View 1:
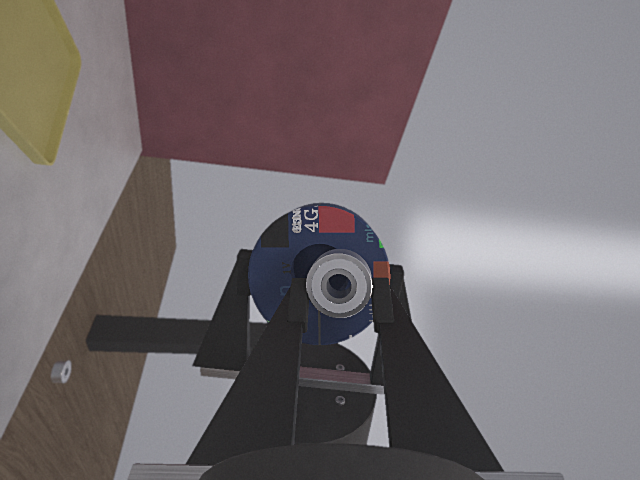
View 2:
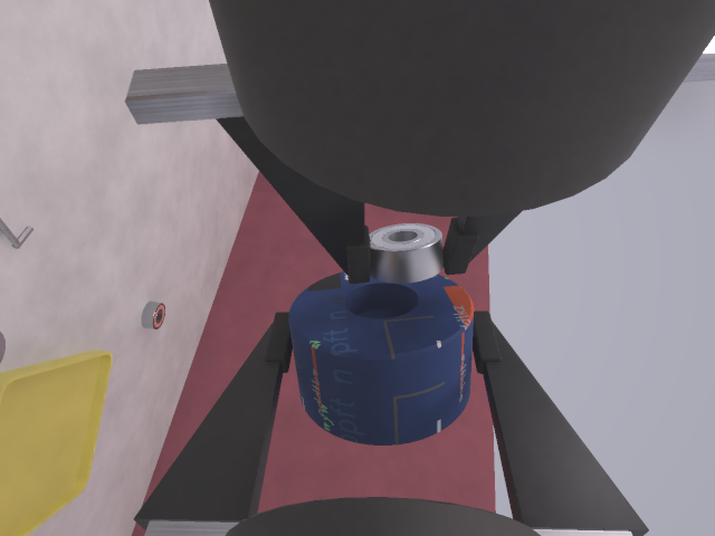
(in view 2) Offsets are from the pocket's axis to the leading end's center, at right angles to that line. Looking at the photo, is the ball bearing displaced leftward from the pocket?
No
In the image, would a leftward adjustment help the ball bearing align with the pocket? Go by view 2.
Yes
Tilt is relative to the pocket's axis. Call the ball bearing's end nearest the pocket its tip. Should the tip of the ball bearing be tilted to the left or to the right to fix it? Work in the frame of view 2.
The tip should be tilted to the left.
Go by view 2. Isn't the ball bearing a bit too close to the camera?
No
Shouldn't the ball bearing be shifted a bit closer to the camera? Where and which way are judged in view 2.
Yes
